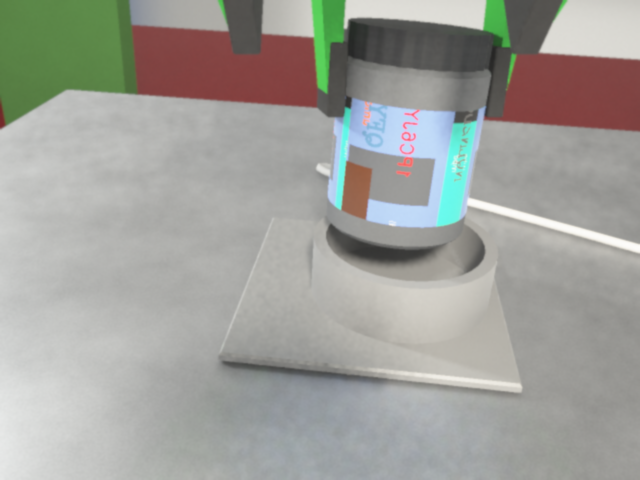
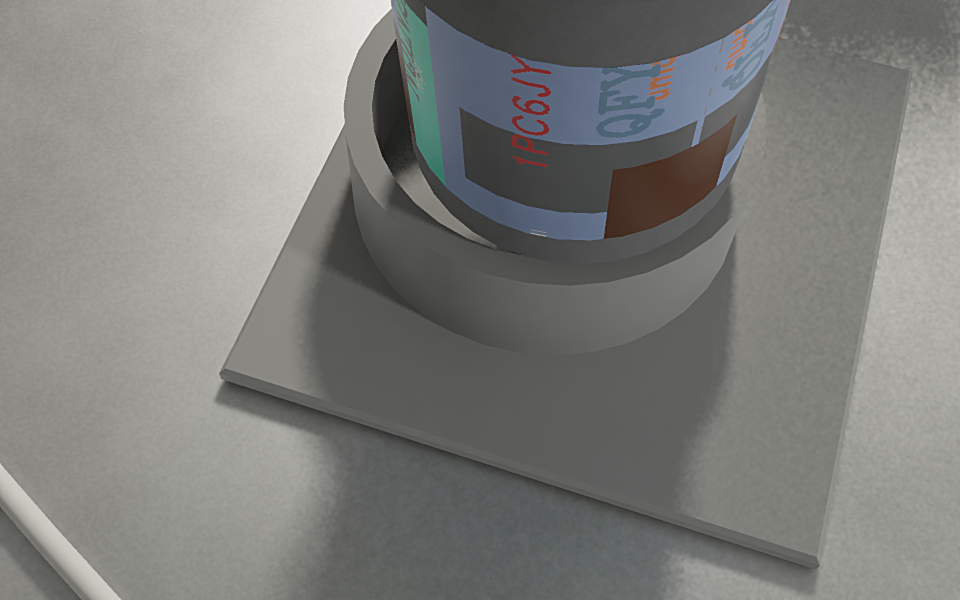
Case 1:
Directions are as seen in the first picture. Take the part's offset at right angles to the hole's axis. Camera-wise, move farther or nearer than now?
Nearer
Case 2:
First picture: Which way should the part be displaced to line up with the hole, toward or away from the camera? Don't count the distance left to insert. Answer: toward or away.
toward
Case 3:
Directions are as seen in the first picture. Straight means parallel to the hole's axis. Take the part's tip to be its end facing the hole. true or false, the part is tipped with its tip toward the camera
true
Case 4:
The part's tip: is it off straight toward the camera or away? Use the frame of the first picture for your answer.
Toward, by 5°.
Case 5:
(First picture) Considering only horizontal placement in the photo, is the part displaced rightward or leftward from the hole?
It's displaced leftward.
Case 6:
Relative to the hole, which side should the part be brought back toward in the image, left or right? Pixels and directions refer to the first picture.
Right
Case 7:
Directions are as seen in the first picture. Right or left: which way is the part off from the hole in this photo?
It's off to the left.
